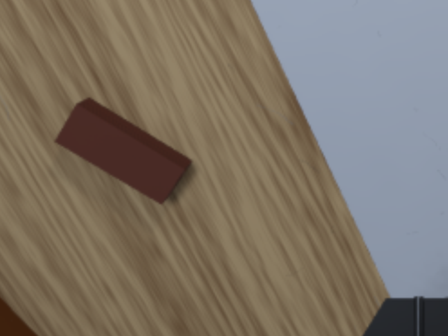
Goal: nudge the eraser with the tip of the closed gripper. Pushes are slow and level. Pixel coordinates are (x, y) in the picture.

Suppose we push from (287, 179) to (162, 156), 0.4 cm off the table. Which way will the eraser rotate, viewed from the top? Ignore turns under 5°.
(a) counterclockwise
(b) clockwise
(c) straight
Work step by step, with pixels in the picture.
In the picture, it goes mostly left.
The center of mass is at (125, 151).
The push's line passes through the center of mass.
Pushing left, through the center of mass, slides it with almost no turn.
Answer: c
